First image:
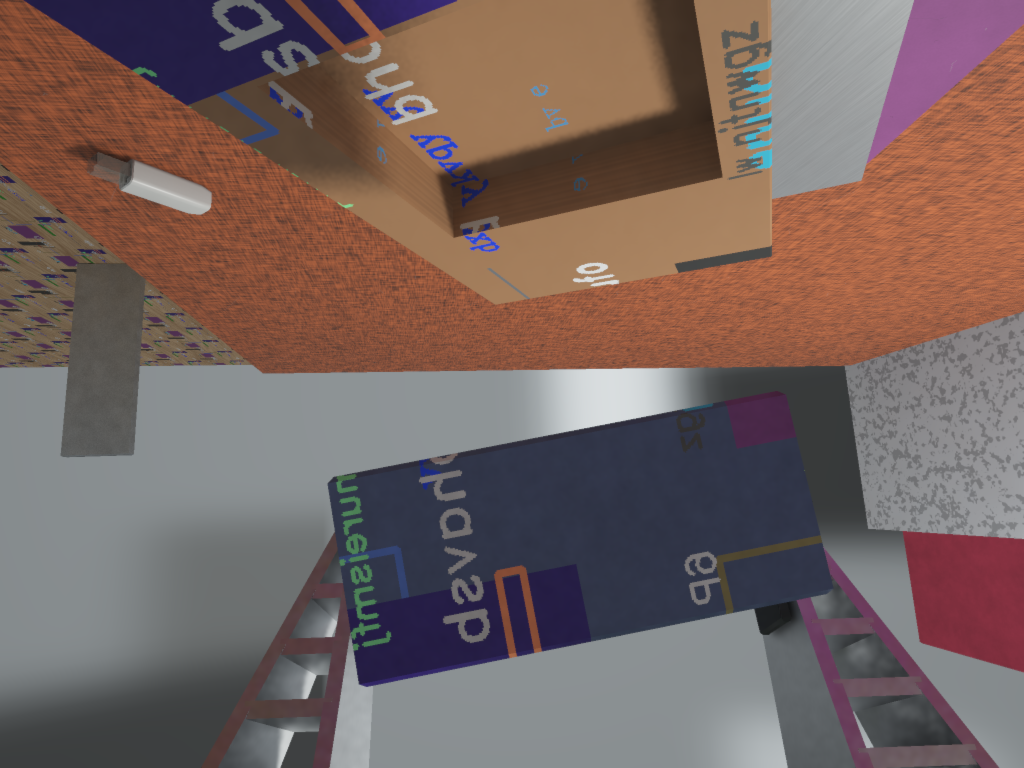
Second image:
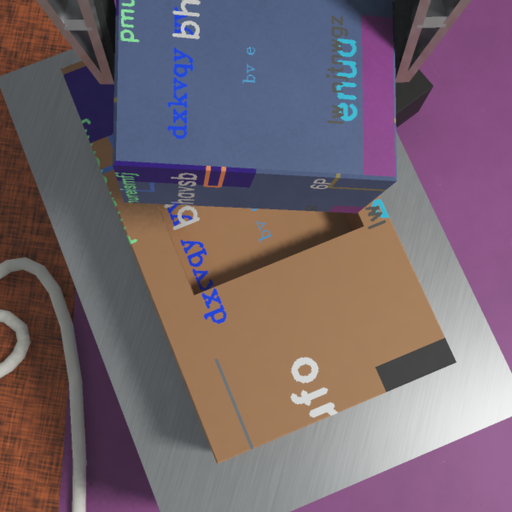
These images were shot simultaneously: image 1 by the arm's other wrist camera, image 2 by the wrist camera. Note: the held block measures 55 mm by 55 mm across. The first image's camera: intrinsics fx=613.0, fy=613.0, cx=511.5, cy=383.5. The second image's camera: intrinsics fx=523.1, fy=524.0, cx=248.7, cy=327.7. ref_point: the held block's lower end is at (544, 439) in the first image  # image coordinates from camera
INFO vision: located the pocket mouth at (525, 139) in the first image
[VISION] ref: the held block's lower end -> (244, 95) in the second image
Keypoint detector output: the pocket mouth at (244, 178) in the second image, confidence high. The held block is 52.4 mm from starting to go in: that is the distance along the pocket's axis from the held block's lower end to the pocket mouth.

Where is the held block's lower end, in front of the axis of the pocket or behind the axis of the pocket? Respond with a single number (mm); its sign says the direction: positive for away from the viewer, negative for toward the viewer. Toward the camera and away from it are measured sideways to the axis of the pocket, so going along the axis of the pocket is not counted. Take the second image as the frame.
-1.7

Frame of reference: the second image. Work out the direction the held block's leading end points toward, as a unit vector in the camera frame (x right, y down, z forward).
[-0.14, 0.06, 0.99]

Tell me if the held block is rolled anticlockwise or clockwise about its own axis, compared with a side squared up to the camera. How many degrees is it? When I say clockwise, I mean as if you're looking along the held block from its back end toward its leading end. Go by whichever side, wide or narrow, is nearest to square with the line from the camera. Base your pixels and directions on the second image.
14 degrees anticlockwise

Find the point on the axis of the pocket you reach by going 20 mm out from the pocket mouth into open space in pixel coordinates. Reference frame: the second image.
(243, 151)

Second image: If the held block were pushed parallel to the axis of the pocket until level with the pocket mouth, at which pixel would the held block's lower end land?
(246, 183)

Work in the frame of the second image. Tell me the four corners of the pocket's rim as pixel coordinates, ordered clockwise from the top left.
(127, 132), (292, 68), (364, 226), (193, 295)

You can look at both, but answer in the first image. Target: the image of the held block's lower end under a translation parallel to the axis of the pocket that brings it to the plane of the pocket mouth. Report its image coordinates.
(529, 144)

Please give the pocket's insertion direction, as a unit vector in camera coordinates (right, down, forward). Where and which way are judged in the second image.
[0.00, 0.13, 0.99]

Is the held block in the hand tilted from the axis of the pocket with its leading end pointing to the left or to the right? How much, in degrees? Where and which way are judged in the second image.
8 degrees left

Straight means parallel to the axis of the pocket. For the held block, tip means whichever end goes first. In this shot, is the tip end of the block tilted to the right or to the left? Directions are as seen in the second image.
It's tilted to the left.

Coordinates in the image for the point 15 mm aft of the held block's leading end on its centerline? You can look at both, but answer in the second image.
(254, 59)

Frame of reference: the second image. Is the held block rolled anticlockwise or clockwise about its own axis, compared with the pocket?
Clockwise

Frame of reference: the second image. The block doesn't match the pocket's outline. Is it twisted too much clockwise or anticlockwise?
clockwise

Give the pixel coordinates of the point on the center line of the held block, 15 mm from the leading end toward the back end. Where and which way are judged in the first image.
(563, 532)

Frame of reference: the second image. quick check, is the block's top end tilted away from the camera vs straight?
no

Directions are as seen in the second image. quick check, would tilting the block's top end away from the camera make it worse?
no

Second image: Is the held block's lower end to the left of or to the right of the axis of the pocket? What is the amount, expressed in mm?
0.6 mm right

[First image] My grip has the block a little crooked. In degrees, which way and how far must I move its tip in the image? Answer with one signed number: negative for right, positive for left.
-8°

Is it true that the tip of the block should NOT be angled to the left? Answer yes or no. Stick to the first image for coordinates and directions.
yes

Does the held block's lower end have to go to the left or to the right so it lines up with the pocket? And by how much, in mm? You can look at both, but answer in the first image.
0.5 mm left
